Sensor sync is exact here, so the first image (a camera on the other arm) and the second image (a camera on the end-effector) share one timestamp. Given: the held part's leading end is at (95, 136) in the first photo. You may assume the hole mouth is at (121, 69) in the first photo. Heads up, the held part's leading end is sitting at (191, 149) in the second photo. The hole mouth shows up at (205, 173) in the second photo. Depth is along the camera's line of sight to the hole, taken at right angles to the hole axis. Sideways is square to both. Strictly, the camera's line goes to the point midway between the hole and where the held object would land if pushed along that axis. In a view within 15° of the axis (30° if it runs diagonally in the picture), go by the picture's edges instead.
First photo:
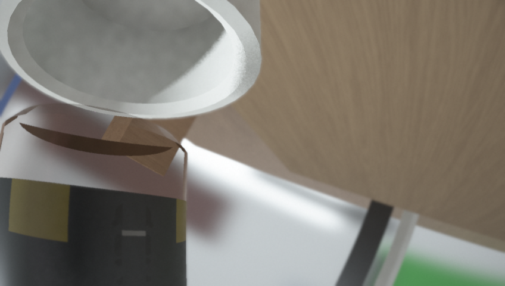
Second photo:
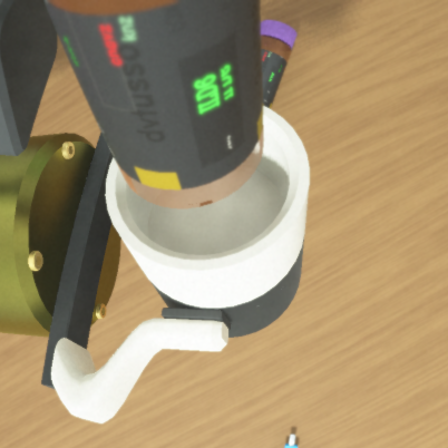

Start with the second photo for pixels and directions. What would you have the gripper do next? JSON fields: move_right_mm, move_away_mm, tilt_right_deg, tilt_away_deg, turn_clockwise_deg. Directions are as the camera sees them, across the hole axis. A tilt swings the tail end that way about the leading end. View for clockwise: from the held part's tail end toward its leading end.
{"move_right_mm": 1.5, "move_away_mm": 1.7, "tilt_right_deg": 0, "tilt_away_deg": 0, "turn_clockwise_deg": 0}
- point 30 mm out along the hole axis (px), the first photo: (102, 259)
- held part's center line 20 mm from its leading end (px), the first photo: (88, 271)
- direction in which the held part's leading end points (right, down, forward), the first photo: [-0.01, -0.96, 0.27]
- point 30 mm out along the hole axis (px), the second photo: (184, 80)
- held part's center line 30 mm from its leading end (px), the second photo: (165, 38)
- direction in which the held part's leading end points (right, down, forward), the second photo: [-0.07, 0.38, 0.92]
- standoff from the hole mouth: 12.0 mm
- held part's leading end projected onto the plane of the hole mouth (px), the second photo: (200, 181)
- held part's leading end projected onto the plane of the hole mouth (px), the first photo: (109, 67)
